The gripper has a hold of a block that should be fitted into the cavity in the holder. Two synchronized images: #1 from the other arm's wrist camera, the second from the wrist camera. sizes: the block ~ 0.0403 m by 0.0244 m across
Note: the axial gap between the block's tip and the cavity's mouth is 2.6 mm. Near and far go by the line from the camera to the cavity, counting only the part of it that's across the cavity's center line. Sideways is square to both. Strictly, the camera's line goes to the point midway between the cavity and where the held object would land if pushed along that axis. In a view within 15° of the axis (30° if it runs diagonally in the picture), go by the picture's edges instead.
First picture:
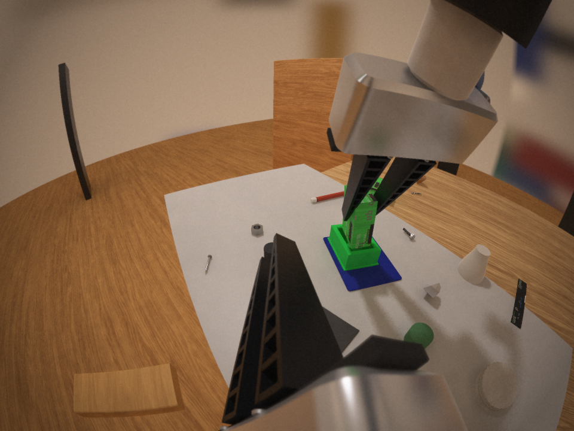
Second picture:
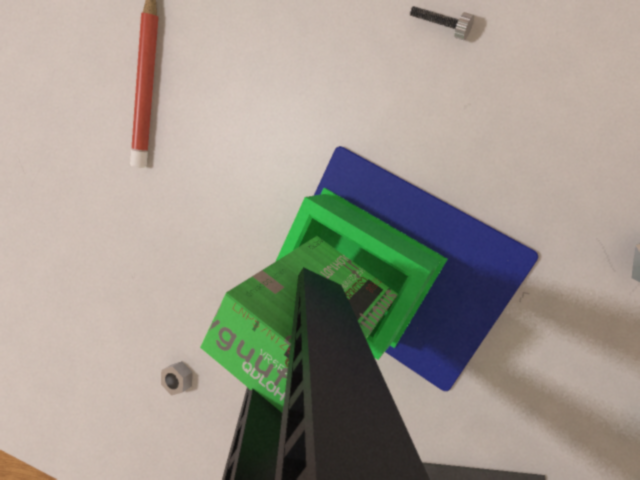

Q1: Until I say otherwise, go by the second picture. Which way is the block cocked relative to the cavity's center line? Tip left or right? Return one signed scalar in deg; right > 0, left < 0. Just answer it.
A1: 1
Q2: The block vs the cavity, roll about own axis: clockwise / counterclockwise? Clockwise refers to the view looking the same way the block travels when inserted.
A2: Clockwise
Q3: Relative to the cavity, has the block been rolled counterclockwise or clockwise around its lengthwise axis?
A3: Clockwise
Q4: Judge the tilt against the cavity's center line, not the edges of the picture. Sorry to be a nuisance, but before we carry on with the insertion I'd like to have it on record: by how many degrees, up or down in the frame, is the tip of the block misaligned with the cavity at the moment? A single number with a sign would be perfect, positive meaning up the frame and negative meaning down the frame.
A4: +7°
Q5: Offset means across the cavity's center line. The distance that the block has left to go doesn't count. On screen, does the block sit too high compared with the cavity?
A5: No
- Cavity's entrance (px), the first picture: (355,237)
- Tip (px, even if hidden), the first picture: (355,236)
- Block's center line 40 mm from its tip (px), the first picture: (358,210)
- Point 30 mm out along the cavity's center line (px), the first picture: (360,217)
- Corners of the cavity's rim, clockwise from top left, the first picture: (337,227), (358,225), (374,247), (351,250)
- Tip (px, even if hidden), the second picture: (343,286)
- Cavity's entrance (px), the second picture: (341,278)
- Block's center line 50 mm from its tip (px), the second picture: (284,341)
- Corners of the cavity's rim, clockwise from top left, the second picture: (310,218), (407,276), (371,338), (282,278)
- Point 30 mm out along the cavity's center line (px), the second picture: (310,296)
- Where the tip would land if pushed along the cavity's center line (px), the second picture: (345,284)
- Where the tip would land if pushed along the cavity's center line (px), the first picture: (355,238)
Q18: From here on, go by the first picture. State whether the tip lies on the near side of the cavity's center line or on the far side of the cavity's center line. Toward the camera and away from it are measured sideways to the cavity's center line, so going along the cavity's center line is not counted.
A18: Near side
